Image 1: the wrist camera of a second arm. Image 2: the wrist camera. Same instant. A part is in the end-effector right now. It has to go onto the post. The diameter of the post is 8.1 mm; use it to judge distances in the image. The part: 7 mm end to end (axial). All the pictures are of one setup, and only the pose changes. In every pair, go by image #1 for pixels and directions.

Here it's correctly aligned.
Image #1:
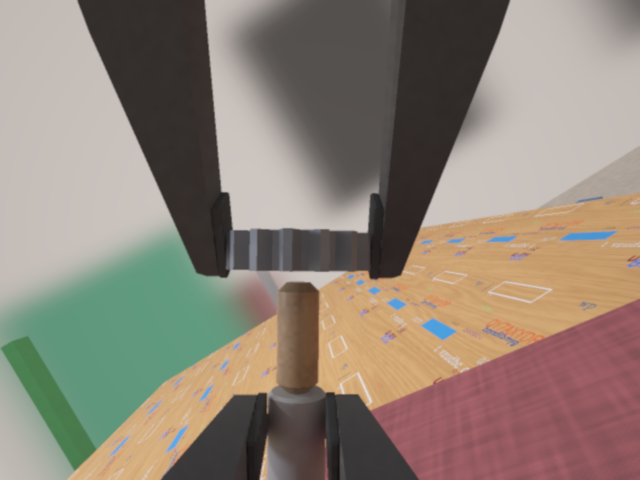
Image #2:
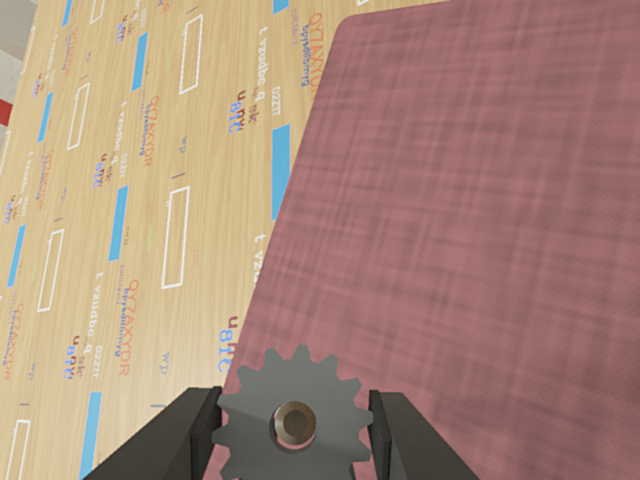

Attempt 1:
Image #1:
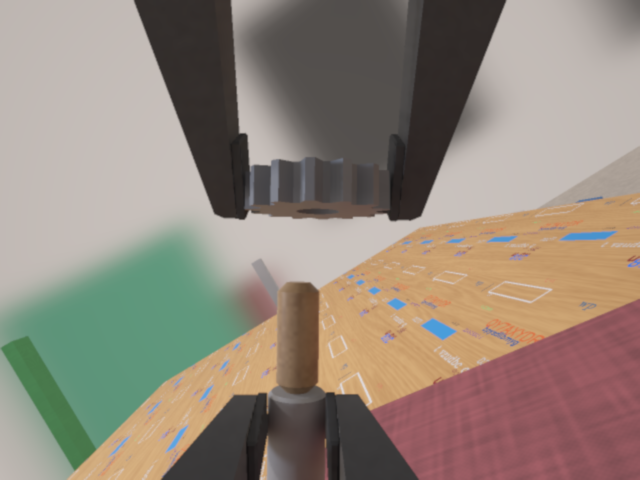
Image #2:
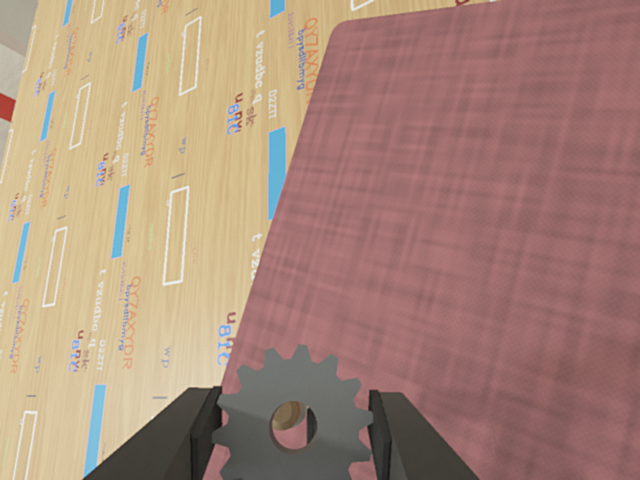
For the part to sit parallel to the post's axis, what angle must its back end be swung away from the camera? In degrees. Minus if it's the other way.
-0.9

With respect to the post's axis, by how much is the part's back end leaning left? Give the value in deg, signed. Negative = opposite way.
-0.1

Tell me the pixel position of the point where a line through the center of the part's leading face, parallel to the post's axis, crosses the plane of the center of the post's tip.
[316, 282]
